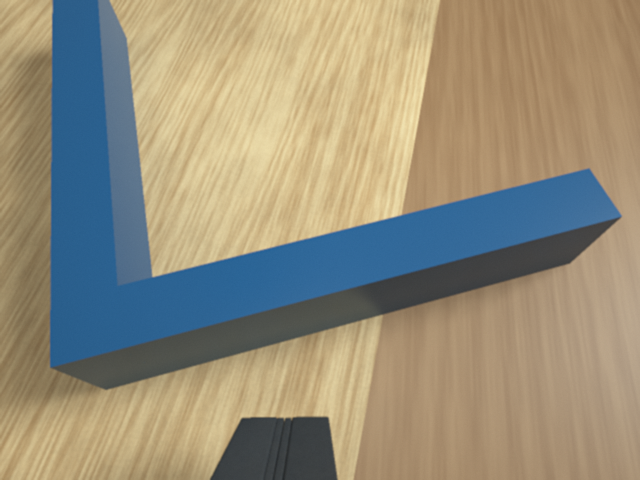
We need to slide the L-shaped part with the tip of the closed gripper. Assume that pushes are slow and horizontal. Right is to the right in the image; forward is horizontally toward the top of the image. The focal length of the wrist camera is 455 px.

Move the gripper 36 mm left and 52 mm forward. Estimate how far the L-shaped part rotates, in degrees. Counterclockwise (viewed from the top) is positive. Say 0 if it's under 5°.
-13
